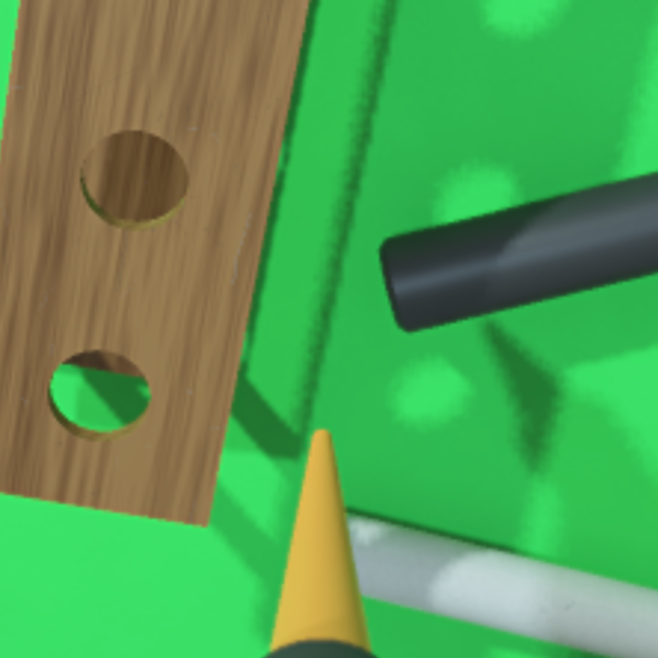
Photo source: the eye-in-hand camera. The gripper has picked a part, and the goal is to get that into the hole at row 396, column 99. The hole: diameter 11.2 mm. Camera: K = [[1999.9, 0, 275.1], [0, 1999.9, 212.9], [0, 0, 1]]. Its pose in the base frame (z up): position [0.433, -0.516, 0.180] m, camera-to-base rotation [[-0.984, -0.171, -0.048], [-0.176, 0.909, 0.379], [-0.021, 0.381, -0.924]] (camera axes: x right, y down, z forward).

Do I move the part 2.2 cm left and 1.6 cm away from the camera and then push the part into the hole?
Not yet. Swing the part's rear end 6.4° towards the camera, pivoting on its leading end. Then make that move, and push it straight in.
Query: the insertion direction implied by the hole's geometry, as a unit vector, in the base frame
[0.00, 0.00, -1.00]
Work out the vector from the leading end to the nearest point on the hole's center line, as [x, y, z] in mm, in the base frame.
[21.3, 17.6, 0.0]
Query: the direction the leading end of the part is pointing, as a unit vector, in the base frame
[0.02, -0.11, -0.99]
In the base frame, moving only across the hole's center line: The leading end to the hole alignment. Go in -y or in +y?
+y
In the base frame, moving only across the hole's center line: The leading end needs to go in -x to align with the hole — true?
no
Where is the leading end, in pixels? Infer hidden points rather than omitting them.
(322, 437)
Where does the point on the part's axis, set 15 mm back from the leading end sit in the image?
(321, 542)
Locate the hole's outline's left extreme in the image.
(48, 390)
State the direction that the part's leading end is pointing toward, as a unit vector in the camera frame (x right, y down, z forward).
[0.02, -0.48, 0.88]
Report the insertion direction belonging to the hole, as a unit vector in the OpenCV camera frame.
[0.02, -0.38, 0.92]
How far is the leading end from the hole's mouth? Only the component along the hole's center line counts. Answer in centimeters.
3.3 cm
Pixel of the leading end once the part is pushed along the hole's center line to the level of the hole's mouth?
(322, 284)
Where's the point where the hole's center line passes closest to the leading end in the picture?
(62, 564)
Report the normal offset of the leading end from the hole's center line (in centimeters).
2.8
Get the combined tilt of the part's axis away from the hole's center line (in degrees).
6.4
